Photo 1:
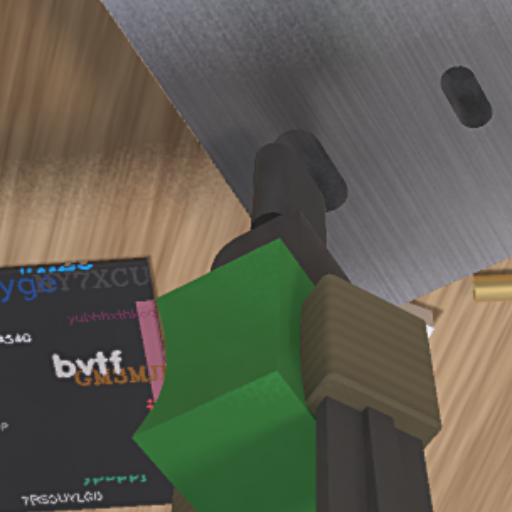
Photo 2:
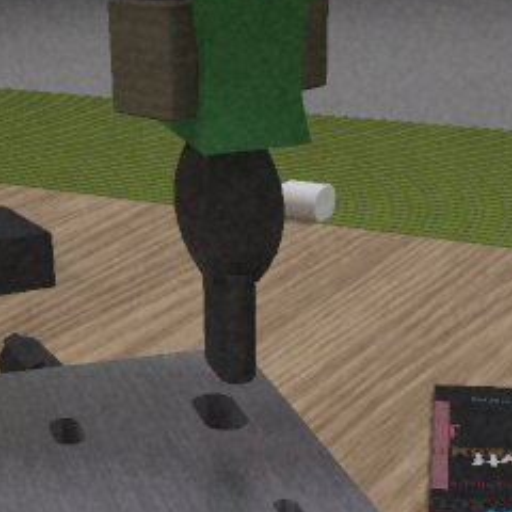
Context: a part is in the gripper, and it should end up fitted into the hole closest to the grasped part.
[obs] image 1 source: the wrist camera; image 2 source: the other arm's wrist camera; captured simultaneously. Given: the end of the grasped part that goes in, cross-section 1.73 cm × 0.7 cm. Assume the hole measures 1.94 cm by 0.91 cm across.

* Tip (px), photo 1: (290, 179)
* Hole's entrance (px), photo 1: (310, 171)
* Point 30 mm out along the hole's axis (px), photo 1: (312, 268)
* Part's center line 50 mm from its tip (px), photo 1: (288, 377)
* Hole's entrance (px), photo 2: (219, 411)
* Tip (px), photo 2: (229, 369)
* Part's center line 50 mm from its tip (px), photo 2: (226, 111)
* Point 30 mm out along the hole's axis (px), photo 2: (217, 271)
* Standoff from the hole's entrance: 12 mm
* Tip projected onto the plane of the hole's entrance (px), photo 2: (230, 423)
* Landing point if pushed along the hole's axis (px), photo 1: (290, 145)
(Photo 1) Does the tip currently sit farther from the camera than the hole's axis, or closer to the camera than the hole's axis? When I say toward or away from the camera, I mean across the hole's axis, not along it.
Closer
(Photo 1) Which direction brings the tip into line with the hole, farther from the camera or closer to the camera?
Farther
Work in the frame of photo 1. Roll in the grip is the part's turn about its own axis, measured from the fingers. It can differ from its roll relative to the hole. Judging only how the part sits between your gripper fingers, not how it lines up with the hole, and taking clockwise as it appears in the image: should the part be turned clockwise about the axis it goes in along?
No
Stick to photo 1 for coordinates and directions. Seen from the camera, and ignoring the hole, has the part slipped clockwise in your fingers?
Yes
